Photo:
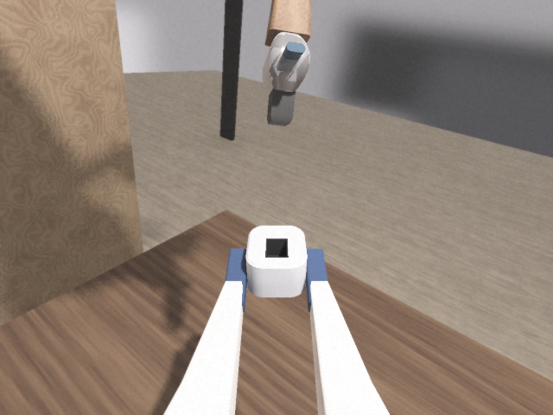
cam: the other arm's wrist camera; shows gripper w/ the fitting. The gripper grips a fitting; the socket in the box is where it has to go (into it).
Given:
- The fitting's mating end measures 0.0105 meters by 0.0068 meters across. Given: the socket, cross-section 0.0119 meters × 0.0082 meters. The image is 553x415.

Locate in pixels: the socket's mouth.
(276, 247)
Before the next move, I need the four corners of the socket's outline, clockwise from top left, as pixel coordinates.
(267, 238), (286, 238), (287, 256), (266, 256)
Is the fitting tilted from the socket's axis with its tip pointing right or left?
left
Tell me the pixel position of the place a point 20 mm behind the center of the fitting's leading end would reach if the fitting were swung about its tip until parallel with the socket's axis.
(279, 53)
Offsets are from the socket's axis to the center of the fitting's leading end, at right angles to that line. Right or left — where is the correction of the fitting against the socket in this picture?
Left
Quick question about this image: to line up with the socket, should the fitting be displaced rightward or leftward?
It should be displaced leftward.
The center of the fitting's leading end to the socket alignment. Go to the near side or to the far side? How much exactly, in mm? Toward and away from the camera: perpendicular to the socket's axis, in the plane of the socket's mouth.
far side, 1.6 mm
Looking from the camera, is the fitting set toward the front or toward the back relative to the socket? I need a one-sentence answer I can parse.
It is set toward the front.
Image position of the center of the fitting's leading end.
(278, 123)
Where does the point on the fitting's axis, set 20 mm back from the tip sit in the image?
(285, 57)
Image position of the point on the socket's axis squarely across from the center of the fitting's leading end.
(276, 122)
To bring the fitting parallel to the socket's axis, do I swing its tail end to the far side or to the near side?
near side
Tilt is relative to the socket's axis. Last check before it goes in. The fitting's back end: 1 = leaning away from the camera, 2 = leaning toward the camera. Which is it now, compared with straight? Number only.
1
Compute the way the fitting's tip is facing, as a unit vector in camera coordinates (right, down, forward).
[-0.09, 0.99, 0.14]
